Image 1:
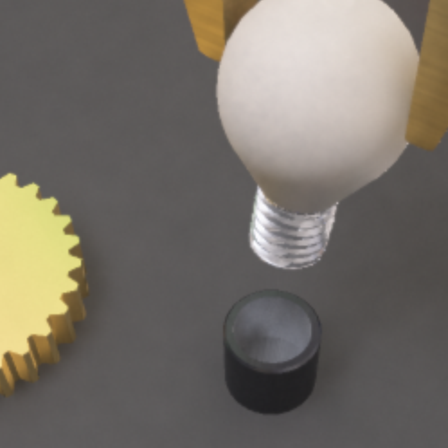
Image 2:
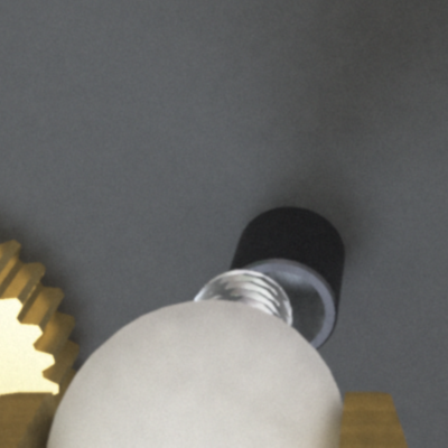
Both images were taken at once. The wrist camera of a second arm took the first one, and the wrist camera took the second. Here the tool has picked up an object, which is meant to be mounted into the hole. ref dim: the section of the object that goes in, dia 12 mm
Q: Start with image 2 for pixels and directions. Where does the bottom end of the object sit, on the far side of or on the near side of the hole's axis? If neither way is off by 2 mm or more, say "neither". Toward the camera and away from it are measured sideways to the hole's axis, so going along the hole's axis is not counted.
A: Near side
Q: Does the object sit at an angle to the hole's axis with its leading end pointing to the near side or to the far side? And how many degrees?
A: Far side, 10°
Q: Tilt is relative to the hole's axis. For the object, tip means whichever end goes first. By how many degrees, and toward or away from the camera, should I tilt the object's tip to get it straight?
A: 10 degrees, toward the camera.
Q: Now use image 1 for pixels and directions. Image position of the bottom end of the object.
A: [287, 243]
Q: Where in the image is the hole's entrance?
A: [272, 329]
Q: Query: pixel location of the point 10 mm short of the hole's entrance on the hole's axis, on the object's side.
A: [274, 292]
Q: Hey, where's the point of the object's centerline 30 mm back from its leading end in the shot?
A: [323, 75]
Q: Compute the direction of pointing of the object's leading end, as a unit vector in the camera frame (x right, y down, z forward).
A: [-0.14, 0.58, 0.80]
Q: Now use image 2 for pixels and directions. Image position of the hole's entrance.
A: [278, 312]
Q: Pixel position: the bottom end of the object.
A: [243, 314]
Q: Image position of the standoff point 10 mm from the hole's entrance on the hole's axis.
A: [267, 361]
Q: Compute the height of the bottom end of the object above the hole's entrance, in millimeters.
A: 11.5 mm
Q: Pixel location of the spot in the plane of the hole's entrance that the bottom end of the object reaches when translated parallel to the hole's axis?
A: [258, 260]
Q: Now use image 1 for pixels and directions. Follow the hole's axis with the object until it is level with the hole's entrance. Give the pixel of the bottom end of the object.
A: [284, 288]
